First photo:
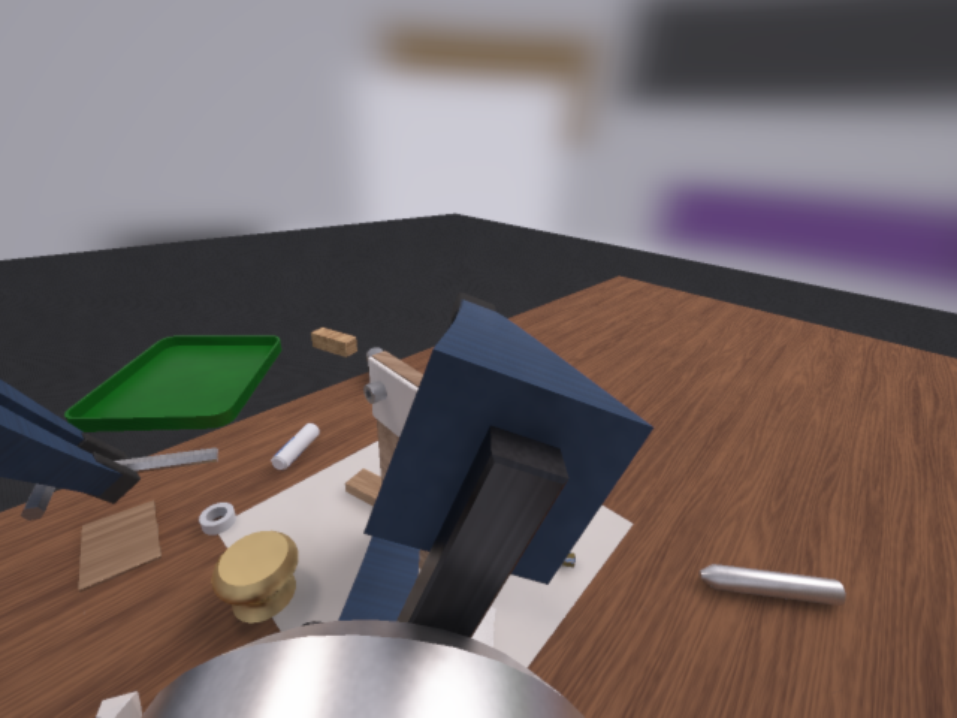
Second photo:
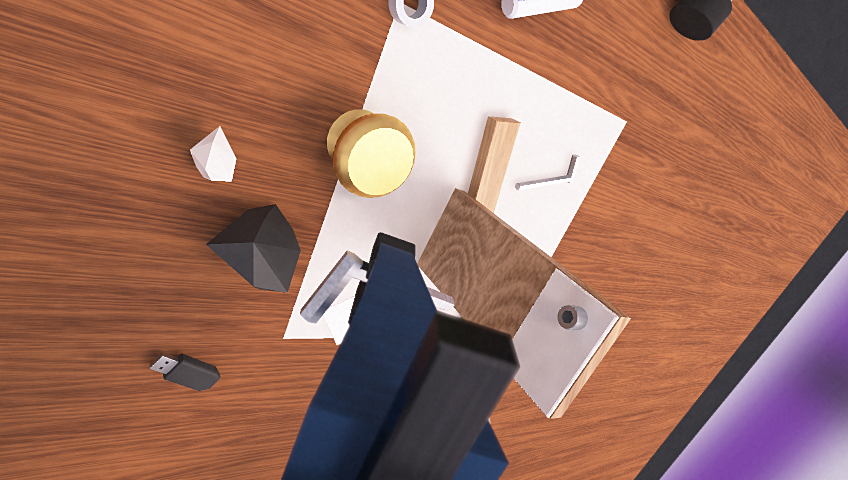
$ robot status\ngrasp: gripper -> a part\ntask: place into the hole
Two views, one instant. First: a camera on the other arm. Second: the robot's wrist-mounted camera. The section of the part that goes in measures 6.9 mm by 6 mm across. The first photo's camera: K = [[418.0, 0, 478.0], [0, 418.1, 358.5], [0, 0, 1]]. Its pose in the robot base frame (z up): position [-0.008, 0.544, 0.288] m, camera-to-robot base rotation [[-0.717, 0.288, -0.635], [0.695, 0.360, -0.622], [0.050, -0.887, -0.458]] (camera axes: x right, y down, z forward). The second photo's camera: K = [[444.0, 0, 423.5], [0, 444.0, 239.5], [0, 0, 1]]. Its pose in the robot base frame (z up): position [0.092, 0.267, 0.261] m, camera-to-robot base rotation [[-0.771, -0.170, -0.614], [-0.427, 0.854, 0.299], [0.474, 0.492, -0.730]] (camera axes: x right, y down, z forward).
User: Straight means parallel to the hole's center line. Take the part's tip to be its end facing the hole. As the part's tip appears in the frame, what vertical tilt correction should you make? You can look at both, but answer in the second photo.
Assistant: Tip tilted up
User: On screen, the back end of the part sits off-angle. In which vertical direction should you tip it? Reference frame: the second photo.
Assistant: Down
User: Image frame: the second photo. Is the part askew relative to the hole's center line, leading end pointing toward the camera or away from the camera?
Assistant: away
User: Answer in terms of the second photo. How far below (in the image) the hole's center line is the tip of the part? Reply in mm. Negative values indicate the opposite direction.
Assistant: -0.1
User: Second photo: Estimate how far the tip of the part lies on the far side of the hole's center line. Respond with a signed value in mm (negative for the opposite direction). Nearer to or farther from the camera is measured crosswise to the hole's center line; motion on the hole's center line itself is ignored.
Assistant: 0.6
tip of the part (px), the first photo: [217, 454]
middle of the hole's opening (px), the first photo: [368, 394]
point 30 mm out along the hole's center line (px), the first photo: [323, 412]
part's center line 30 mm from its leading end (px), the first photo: [141, 465]
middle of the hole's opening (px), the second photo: [567, 316]
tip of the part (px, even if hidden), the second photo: [448, 303]
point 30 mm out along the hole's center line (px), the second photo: [532, 313]
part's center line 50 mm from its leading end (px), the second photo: [370, 274]
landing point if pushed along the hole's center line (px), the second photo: [566, 316]
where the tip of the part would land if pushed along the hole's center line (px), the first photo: [369, 395]
